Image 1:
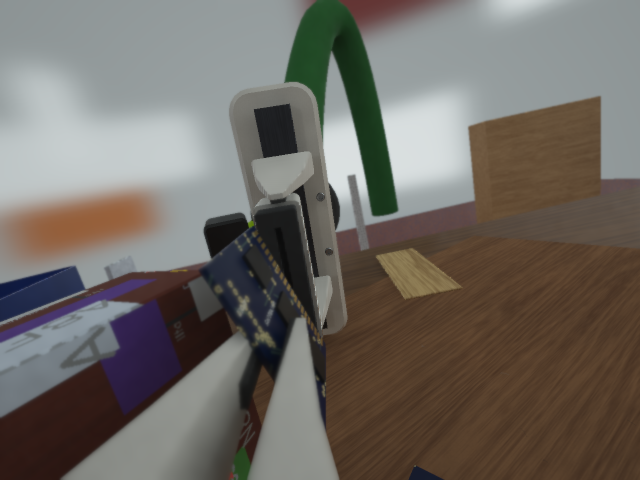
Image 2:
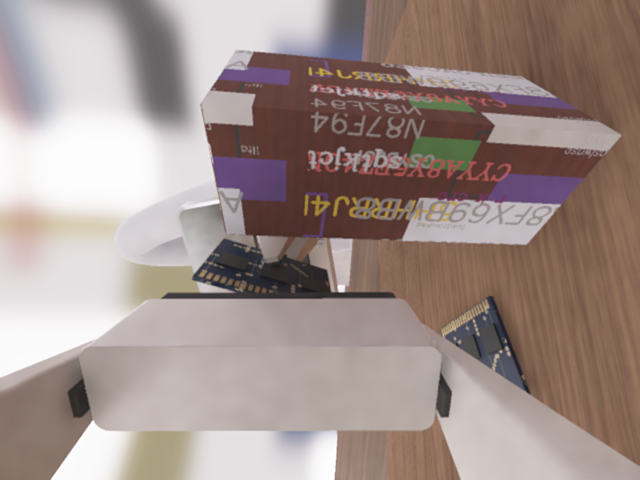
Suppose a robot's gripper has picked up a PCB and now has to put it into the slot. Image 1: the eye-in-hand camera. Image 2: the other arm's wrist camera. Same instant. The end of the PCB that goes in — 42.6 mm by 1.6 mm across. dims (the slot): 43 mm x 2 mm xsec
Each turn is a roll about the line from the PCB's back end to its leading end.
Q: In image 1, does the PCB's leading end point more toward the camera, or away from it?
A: Away
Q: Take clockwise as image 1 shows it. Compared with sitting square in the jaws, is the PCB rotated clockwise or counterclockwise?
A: Counterclockwise
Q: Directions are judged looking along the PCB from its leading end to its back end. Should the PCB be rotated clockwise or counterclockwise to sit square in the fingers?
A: Counterclockwise
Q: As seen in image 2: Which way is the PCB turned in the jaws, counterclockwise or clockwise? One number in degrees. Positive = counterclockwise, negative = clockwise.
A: -29.4
